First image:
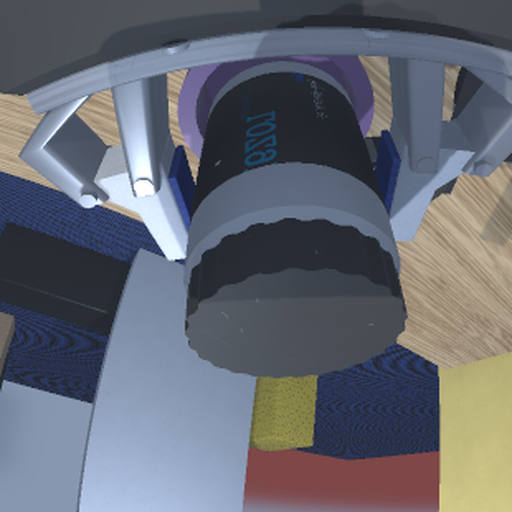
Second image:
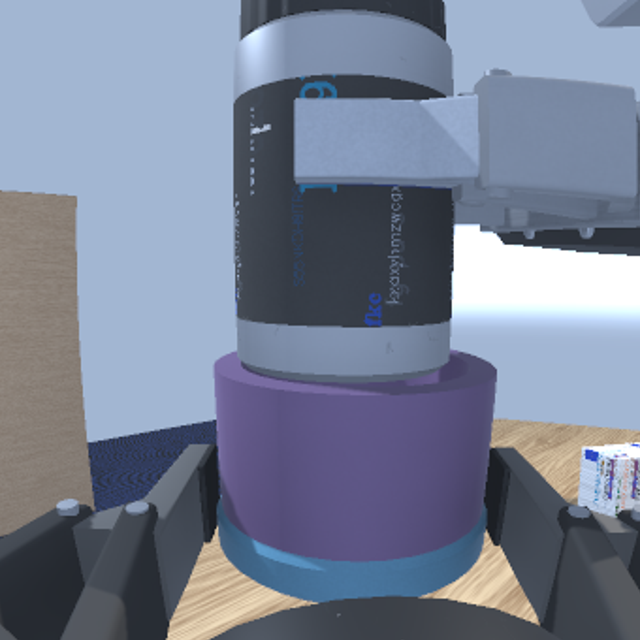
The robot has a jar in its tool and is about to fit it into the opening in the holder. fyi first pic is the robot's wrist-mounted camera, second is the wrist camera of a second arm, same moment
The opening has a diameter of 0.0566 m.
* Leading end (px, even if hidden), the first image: (281,121)
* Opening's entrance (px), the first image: (276,114)
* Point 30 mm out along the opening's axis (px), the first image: (278,160)
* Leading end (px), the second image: (343,360)
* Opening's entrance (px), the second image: (355,360)
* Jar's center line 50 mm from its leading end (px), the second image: (344,155)
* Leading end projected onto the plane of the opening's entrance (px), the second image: (343,361)
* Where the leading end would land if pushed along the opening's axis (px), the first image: (281,121)

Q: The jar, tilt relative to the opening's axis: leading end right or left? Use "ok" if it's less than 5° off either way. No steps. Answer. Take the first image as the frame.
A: ok

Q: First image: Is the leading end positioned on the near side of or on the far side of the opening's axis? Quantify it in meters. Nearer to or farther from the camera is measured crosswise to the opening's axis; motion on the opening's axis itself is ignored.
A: Far side, 0.0031 m

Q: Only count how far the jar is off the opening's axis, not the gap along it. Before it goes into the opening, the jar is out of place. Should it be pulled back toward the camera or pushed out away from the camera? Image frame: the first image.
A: Pulled back
